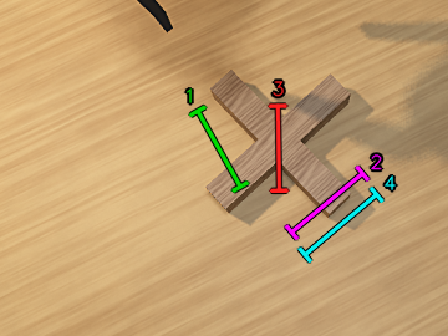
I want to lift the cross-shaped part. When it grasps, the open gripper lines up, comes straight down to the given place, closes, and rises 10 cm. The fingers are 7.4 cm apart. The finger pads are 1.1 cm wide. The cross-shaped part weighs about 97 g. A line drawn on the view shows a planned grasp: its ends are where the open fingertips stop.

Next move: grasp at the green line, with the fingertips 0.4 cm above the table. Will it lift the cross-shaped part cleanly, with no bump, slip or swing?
No
